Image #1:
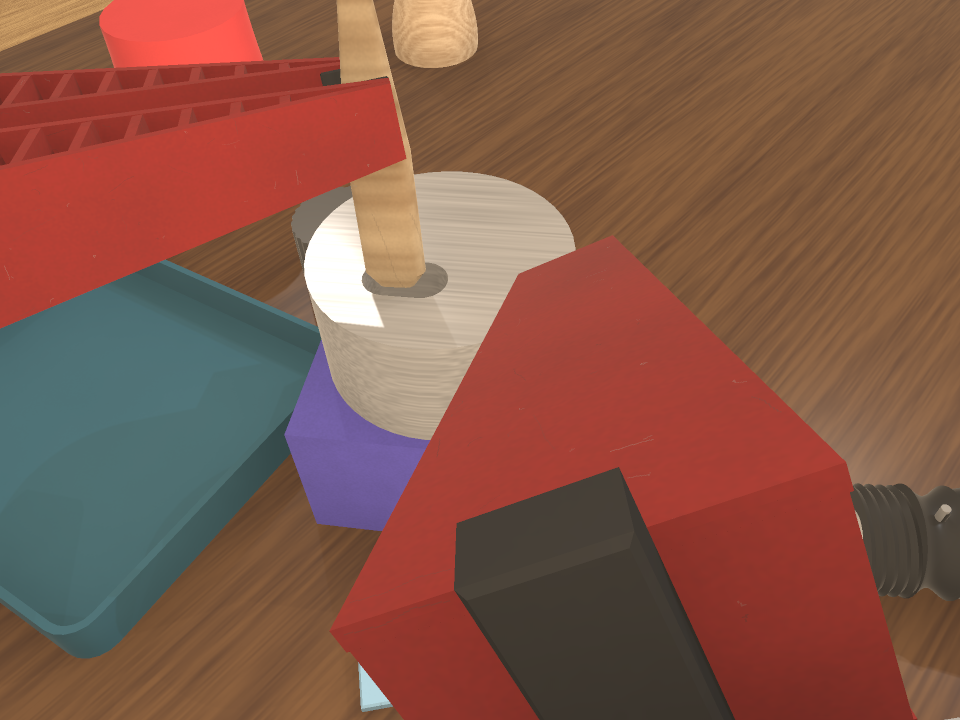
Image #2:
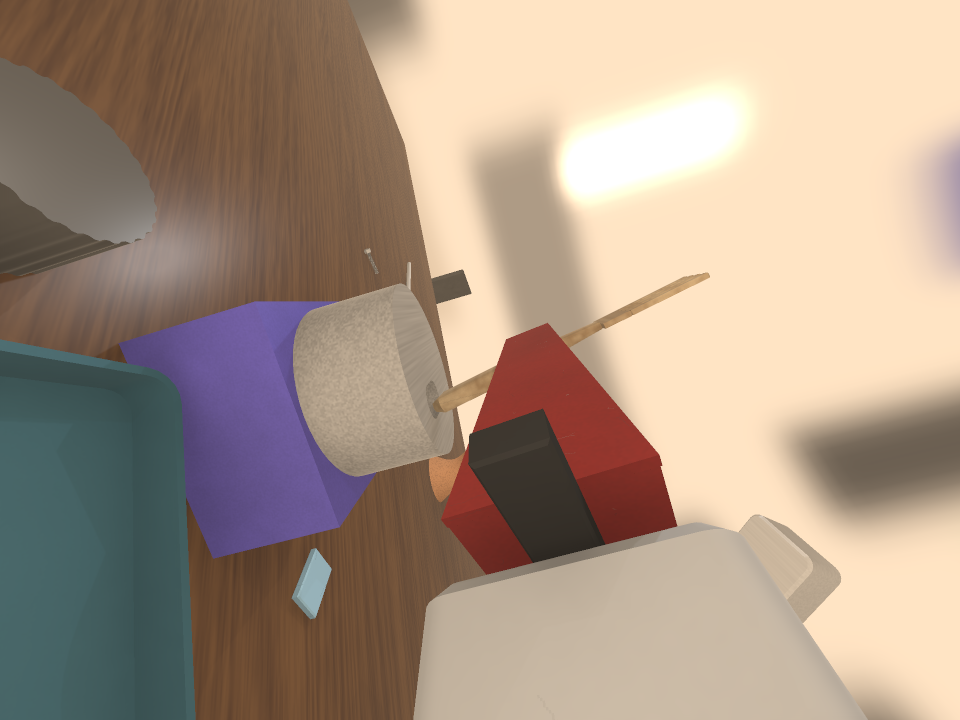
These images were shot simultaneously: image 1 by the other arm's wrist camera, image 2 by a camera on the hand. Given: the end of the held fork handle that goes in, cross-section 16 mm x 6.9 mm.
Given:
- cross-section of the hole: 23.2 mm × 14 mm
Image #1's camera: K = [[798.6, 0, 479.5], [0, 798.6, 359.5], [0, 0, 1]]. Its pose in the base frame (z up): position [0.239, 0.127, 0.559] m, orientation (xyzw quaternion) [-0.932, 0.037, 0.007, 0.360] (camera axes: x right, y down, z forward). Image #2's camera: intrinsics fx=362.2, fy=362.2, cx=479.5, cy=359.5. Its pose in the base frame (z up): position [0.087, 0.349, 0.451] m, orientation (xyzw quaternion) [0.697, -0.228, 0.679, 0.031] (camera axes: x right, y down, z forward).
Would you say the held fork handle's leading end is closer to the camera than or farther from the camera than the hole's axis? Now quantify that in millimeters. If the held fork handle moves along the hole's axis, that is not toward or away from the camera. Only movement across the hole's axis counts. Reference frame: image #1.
closer, 2.3 mm
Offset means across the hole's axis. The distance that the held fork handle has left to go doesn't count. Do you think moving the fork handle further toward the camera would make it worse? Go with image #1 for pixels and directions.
Yes
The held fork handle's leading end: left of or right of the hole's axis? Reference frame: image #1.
left
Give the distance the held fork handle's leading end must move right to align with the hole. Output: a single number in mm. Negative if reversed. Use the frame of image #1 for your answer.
2.0
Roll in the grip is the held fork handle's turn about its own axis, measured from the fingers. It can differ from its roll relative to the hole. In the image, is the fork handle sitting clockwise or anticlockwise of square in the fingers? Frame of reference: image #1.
clockwise
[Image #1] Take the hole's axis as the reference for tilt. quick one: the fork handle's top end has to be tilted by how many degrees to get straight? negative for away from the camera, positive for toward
+13°
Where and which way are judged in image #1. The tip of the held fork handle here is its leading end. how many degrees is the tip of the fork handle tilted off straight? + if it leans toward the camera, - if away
+13°
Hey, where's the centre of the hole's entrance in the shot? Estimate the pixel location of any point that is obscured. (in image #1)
[404, 278]
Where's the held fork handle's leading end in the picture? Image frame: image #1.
[397, 283]
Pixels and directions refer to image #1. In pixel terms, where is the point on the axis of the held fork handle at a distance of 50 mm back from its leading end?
[368, 91]
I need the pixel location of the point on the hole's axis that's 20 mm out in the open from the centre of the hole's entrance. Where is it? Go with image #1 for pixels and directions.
[395, 218]
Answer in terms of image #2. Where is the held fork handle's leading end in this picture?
[436, 405]
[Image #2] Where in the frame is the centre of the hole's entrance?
[433, 398]
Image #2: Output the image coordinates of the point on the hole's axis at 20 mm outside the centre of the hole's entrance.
[479, 386]
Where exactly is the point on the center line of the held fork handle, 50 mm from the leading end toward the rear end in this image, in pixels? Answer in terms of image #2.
[546, 351]
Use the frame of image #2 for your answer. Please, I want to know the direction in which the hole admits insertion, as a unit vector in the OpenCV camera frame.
[-0.96, 0.27, 0.08]
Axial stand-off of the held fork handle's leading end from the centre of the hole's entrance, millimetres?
0.8 mm
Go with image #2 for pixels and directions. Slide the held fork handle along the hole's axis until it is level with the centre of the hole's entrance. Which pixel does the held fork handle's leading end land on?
[435, 406]
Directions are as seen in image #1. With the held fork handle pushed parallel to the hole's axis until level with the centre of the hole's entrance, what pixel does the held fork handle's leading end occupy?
[398, 285]
